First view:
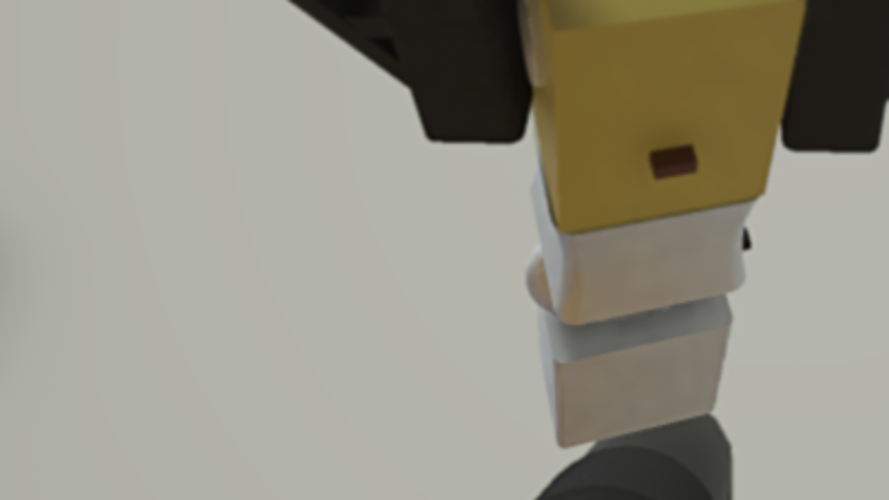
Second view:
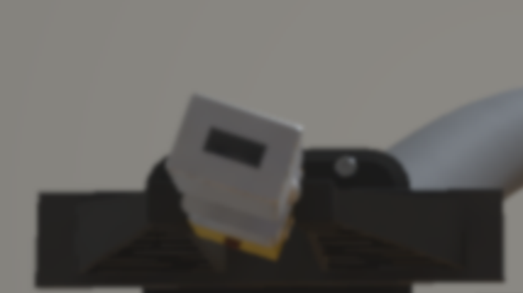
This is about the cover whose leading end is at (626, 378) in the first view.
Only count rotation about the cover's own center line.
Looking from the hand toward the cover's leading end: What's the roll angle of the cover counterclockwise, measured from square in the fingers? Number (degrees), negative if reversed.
18
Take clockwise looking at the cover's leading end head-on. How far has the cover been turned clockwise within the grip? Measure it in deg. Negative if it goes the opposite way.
18
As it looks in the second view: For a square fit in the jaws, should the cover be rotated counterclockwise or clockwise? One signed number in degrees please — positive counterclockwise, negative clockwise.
18
